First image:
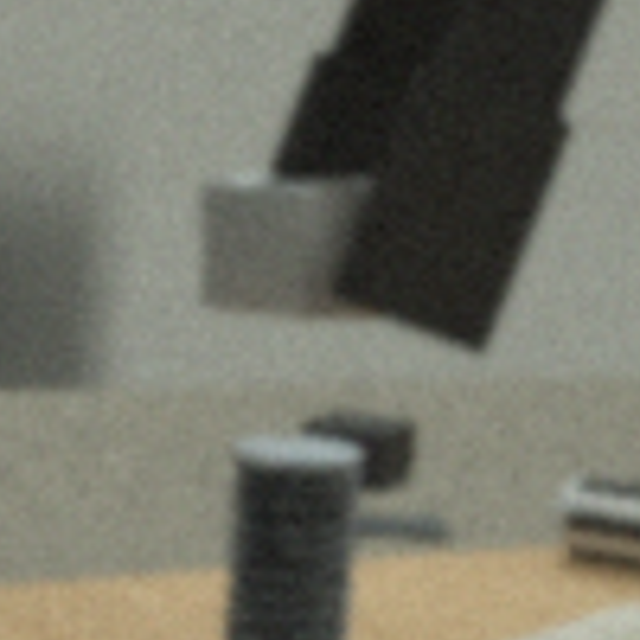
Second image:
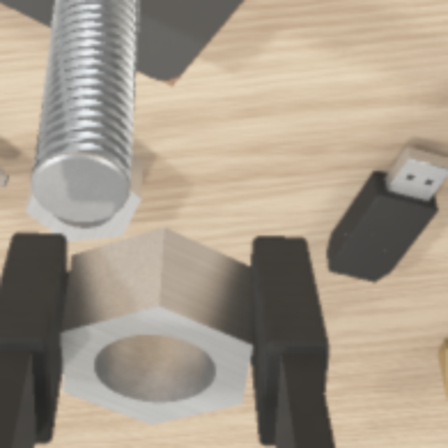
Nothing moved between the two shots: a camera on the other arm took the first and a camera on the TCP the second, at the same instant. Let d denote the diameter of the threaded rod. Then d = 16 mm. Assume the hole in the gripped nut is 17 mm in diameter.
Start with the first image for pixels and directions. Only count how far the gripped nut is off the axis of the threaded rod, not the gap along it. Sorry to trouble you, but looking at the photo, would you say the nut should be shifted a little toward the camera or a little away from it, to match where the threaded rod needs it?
away
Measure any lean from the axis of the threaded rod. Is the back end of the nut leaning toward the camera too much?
No
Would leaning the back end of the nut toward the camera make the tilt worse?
No
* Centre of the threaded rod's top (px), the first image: [297, 449]
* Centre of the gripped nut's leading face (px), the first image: [331, 306]
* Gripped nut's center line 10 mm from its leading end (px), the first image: [333, 216]
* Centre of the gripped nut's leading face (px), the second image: [160, 291]
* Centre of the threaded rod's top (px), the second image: [80, 190]
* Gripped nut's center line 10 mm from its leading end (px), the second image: [156, 348]
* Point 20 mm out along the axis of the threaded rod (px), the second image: [71, 291]
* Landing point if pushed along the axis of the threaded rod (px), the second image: [162, 198]
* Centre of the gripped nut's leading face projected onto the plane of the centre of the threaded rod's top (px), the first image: [320, 472]
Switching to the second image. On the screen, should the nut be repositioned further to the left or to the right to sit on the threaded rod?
It should be repositioned further to the left.
